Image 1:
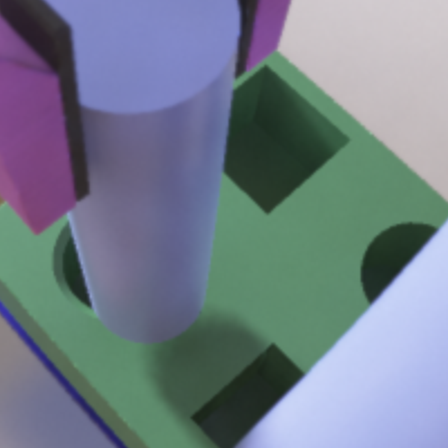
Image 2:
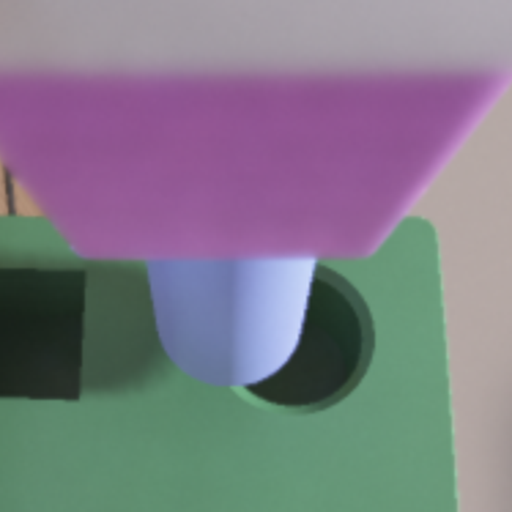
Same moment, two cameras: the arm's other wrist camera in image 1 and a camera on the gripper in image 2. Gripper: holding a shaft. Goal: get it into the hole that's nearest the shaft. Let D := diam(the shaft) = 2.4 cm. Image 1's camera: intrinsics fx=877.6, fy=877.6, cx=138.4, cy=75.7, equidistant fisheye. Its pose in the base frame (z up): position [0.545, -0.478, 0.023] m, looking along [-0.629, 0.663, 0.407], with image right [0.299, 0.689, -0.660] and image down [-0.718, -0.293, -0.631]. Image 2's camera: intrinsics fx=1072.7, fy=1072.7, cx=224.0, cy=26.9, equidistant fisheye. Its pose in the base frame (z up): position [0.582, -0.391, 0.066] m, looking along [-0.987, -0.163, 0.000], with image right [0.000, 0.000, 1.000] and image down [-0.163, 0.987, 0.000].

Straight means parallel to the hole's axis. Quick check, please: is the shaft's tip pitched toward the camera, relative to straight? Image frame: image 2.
Yes
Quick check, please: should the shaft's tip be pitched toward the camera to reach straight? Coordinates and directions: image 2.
No
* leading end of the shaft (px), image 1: (147, 287)
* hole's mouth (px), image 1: (117, 258)
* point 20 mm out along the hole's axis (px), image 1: (115, 222)
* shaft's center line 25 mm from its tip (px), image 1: (145, 245)
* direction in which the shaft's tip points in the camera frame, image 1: [0.03, 0.52, 0.85]
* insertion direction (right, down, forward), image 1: [0.00, 0.54, 0.84]
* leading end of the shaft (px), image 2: (229, 317)
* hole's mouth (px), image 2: (293, 335)
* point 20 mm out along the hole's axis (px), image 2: (300, 299)
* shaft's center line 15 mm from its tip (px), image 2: (229, 285)
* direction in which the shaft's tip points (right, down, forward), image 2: [0.00, 0.57, 0.82]
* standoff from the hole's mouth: 7.1 mm
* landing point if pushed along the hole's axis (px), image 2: (228, 330)
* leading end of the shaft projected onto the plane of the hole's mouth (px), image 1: (147, 298)
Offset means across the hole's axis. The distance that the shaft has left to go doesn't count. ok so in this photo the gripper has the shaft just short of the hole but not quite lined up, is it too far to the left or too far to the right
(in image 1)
too far to the right
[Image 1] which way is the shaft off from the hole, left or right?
right
